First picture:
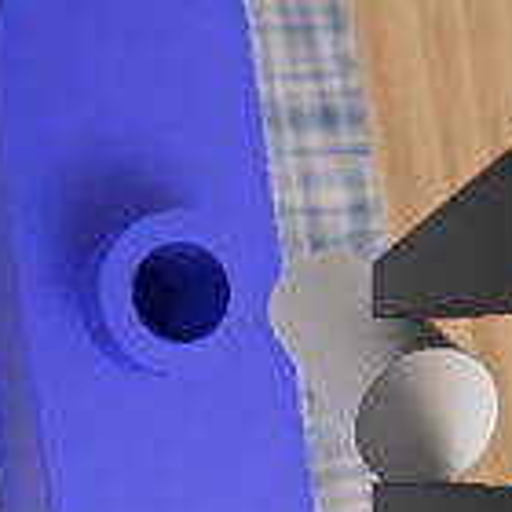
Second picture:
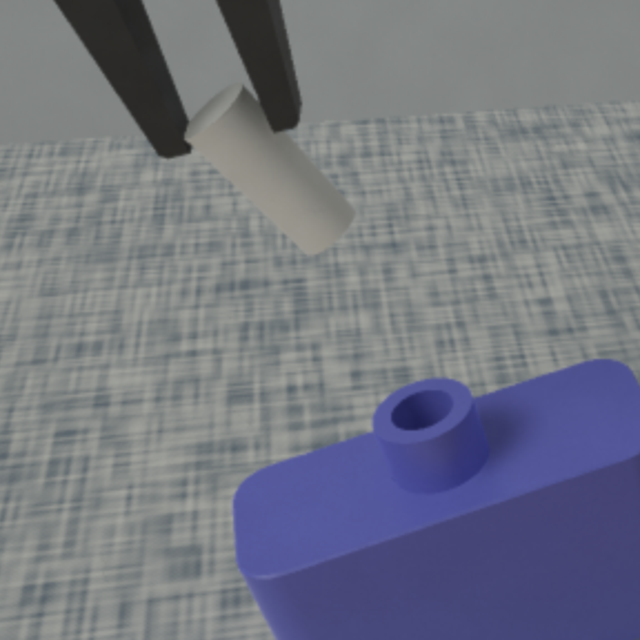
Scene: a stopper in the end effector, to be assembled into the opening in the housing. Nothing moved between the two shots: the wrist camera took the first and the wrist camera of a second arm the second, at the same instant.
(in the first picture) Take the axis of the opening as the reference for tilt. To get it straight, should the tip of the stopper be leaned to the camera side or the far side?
Lean it 5.2° to the camera side.

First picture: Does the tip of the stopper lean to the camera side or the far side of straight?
It leans to the far side, by 5.2°.

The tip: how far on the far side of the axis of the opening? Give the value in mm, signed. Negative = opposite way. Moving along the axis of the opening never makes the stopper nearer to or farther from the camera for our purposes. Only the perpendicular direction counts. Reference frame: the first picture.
2.0

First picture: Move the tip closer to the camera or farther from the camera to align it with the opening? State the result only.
closer
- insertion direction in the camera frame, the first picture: [-0.35, -0.02, 0.94]
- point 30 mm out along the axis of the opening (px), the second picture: (370, 268)
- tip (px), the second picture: (330, 231)
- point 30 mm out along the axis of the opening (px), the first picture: (262, 274)
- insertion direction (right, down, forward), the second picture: [0.19, 0.76, 0.62]
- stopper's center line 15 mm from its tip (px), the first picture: (380, 367)
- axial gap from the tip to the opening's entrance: 39.8 mm

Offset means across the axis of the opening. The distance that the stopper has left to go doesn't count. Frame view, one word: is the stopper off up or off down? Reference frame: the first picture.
down

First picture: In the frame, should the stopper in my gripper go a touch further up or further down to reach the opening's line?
up
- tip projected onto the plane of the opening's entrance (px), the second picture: (403, 423)
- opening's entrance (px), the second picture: (422, 409)
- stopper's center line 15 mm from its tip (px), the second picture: (263, 162)
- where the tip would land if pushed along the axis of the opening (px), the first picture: (204, 323)

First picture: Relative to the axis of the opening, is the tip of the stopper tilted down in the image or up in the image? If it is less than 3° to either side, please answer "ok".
up

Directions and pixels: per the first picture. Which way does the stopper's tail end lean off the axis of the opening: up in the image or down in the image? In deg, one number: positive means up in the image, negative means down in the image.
-22.6
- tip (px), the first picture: (324, 305)
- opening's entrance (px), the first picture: (181, 292)

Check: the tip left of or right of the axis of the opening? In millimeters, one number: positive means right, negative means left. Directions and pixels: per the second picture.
-3.9

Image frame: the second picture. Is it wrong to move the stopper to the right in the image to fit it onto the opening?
No

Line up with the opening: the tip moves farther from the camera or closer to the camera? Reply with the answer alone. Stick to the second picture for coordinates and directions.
farther

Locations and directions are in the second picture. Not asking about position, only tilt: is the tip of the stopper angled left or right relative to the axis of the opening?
right
